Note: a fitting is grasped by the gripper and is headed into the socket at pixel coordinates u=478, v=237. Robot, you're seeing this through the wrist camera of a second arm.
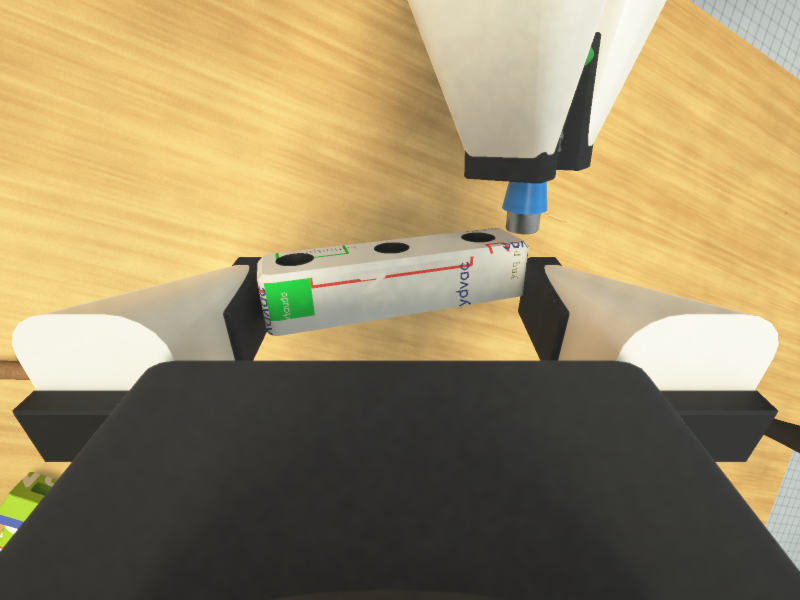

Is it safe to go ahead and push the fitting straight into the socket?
No. Tilt the fitting's back end 2° away from the viewer, pivoting on its tip. Move the fitting 11.9 mm to the left and 5.0 mm away from the viewer. Then guide it straight in.
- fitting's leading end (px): (521, 229)
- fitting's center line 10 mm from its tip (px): (526, 192)
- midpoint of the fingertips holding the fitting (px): (530, 172)
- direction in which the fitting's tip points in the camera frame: [0.02, 0.88, 0.47]
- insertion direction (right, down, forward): [0.03, 0.90, 0.43]
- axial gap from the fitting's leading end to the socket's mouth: 4.3 mm
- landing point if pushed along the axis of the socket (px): (520, 244)
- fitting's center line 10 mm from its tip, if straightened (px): (525, 192)
